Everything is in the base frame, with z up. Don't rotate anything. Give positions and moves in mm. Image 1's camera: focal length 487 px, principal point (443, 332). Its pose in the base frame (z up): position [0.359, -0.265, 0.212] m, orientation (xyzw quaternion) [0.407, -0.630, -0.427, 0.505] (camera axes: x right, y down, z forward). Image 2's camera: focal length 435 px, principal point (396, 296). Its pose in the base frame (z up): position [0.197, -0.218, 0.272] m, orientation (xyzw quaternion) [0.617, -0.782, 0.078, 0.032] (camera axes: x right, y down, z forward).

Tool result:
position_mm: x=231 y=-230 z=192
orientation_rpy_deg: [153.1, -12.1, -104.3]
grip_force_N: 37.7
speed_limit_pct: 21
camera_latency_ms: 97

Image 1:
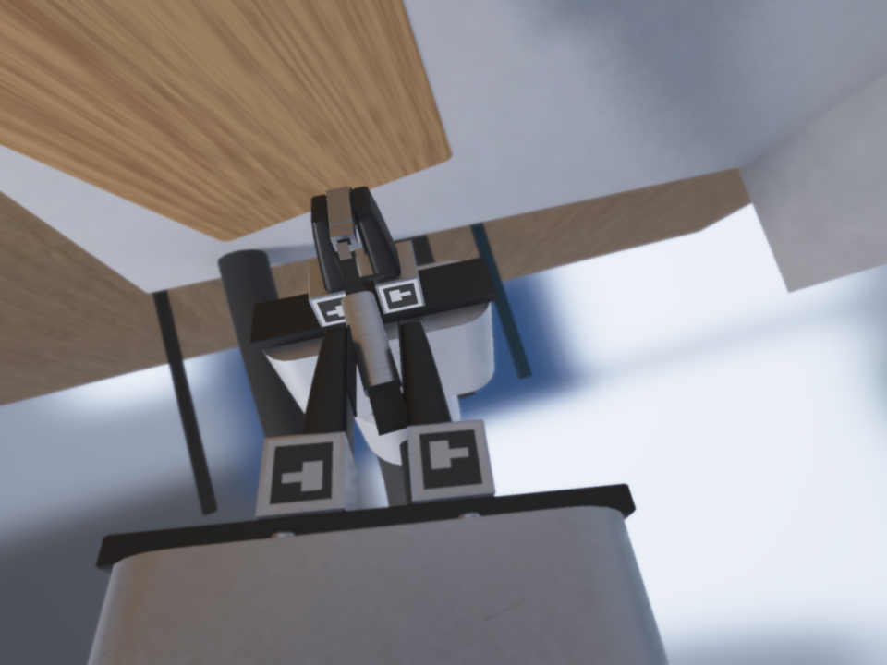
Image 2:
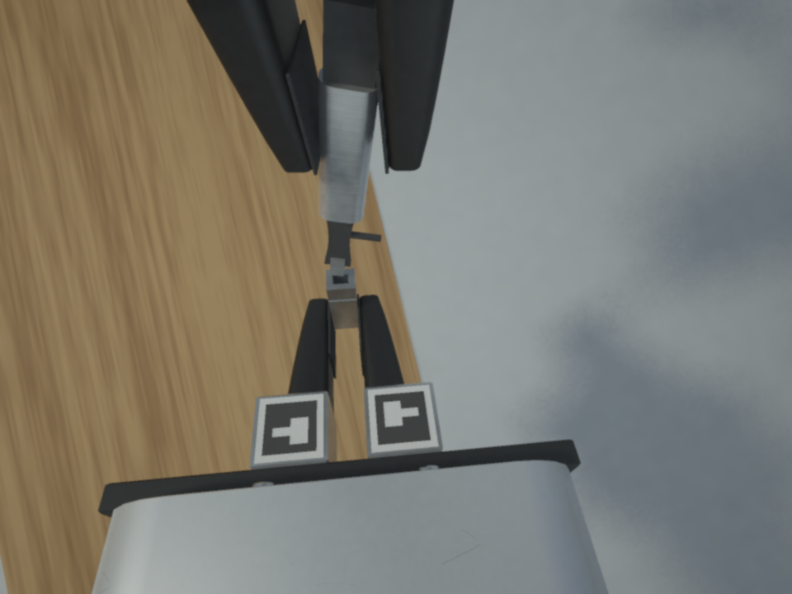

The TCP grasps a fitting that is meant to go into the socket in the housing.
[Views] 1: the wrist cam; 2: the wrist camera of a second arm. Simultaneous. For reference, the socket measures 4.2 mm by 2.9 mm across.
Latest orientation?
[153.1, -12.1, -104.3]

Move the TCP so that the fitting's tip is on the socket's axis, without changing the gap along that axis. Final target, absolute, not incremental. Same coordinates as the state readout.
x=230 y=-230 z=192
